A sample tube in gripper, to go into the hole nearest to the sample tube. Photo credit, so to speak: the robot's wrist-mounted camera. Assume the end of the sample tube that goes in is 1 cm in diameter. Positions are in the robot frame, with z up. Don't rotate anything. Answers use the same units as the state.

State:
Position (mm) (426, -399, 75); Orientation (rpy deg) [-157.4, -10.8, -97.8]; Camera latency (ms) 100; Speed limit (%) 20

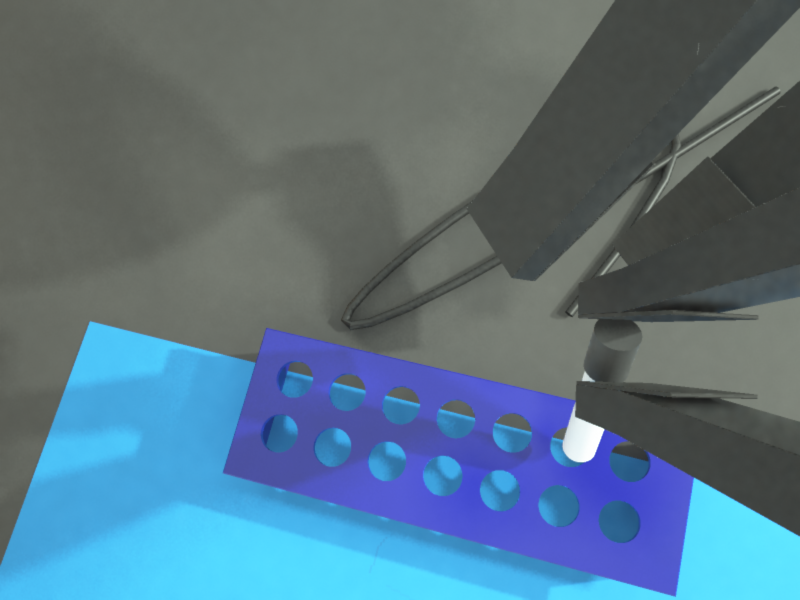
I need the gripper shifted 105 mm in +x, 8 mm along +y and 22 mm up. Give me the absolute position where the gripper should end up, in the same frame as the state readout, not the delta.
(531, -391, 97)
